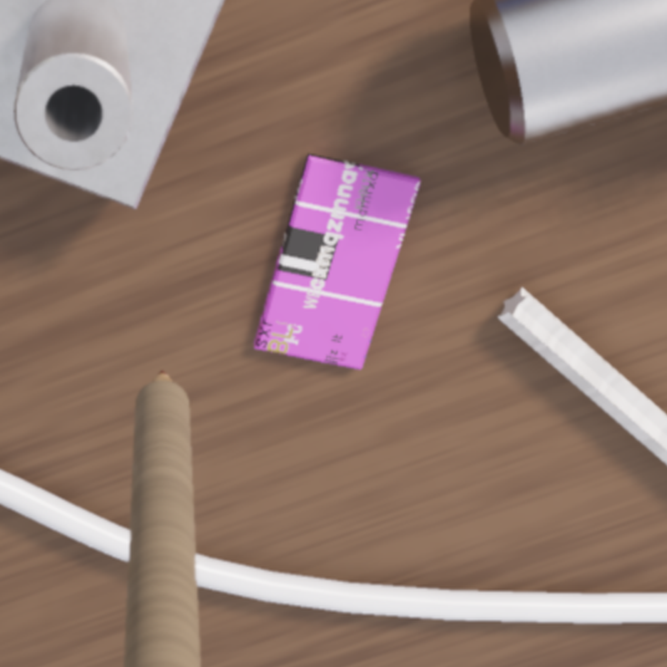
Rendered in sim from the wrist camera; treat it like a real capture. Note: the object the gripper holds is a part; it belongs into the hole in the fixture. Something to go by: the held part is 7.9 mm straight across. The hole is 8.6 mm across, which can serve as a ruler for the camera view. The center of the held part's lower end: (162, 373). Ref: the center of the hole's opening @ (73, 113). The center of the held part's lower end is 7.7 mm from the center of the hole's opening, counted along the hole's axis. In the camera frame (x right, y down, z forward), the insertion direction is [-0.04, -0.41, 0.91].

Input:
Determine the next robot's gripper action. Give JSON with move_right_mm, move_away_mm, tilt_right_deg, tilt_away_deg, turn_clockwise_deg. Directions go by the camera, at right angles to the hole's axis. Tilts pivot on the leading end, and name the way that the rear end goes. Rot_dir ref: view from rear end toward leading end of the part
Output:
{"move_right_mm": -11.6, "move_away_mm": -39.1, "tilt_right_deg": 2, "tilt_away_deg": 4, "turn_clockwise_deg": 0}
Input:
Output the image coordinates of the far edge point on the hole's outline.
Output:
(75, 142)
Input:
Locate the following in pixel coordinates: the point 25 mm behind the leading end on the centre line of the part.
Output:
(162, 438)
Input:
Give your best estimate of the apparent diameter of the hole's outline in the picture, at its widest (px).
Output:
59 px
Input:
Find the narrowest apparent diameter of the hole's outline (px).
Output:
57 px
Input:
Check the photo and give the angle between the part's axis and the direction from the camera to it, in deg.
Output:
21 degrees
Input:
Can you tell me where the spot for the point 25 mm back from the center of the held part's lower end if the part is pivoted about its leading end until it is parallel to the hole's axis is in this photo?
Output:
(169, 448)
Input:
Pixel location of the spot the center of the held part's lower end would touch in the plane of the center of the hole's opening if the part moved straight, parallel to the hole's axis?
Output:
(160, 352)
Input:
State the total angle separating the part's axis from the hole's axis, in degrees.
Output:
4 degrees
